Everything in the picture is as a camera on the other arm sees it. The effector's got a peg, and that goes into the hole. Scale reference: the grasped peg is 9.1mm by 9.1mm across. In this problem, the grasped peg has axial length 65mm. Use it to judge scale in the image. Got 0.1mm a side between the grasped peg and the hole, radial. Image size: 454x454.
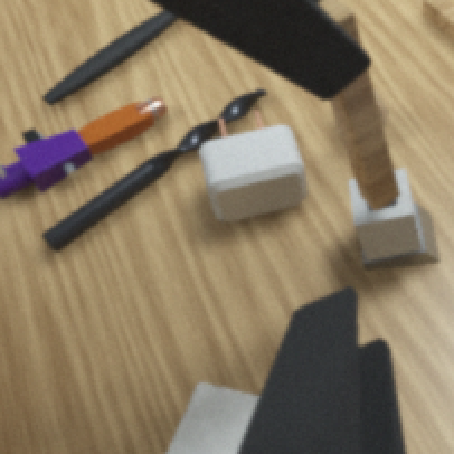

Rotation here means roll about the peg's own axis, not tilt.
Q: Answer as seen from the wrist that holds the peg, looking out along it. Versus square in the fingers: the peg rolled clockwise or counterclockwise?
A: counterclockwise
